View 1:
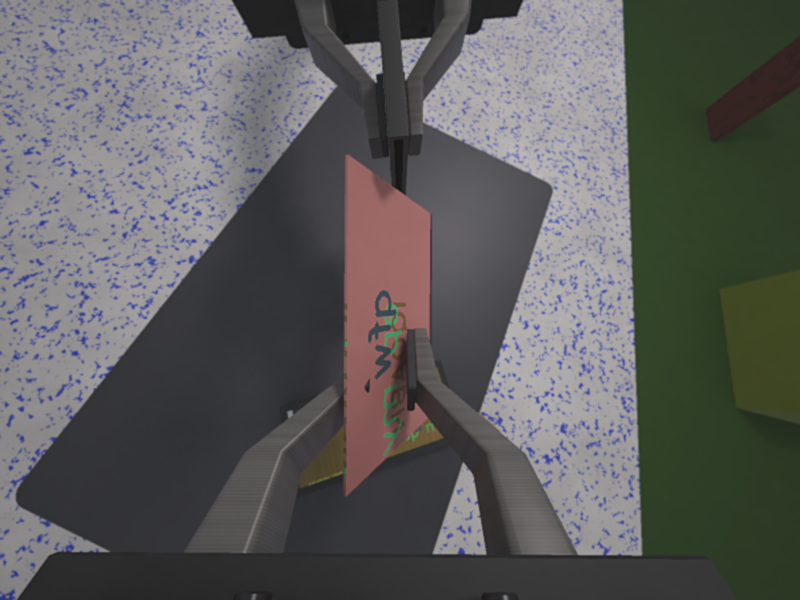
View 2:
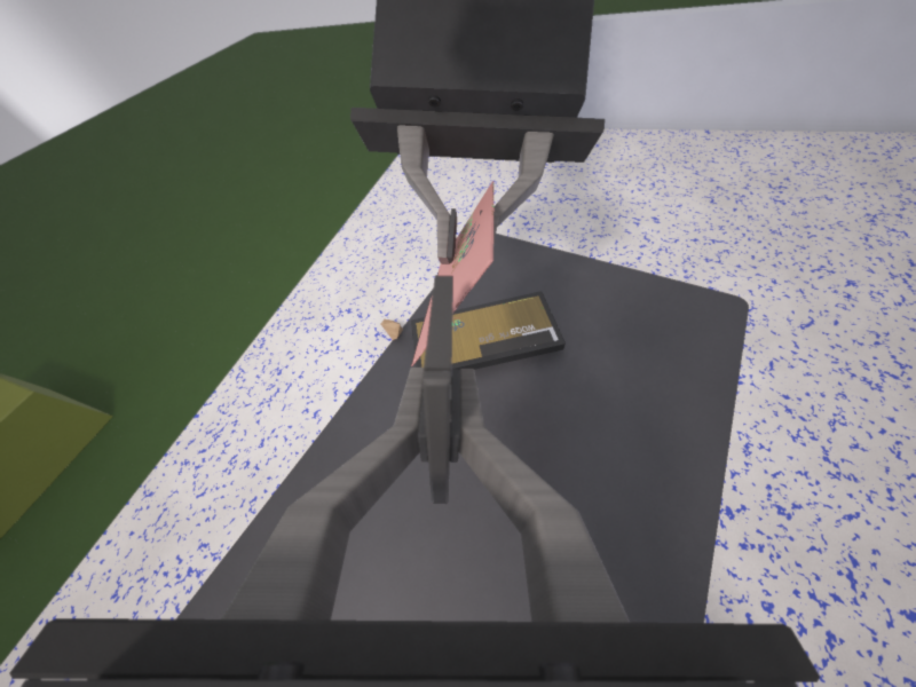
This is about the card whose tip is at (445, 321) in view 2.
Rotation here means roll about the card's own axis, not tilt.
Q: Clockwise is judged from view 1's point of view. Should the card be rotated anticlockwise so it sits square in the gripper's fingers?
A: No
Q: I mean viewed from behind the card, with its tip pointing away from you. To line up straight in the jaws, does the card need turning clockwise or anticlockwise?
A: Clockwise
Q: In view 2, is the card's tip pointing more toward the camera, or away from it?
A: Toward
